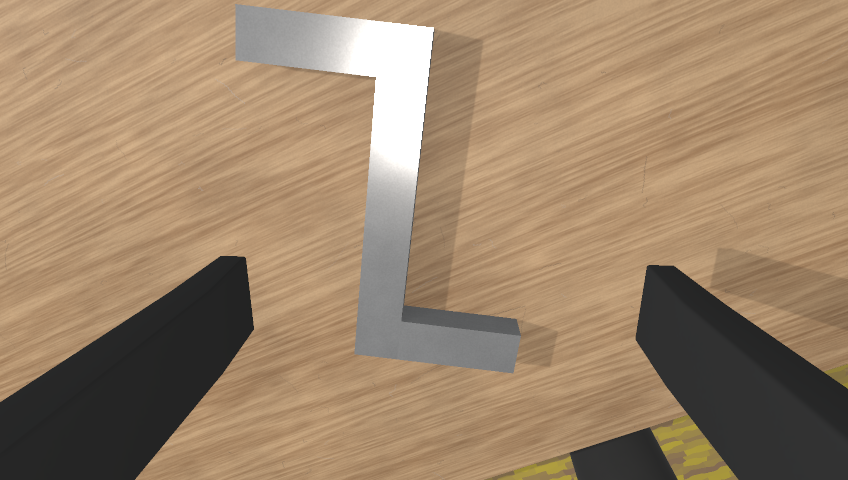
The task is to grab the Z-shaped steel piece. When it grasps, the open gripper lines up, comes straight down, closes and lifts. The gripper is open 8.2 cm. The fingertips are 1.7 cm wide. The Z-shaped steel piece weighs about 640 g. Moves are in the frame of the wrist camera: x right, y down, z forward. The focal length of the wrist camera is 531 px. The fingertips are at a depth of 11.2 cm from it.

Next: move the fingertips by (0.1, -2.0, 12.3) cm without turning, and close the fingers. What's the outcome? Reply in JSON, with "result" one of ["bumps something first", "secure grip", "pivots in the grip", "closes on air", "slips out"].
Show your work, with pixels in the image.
Open fingertips: (342, 221) and (527, 224)
Their height above the table: 0.6 cm
Way in: clear.
The fingers overlap it by 1.0 cm from their tips.
Width at the pads: 2.0 cm
Once gripped, the pads press on it head-on.
Weight: about 640 g
Center of mass: (391, 203), 0.9 cm horizontally from the middle of where it's gripped
The pads can hold that.
Answer: {"result": "secure grip"}

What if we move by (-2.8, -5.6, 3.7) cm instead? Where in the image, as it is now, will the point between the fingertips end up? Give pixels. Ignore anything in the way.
(336, 85)

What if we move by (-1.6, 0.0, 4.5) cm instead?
(381, 282)
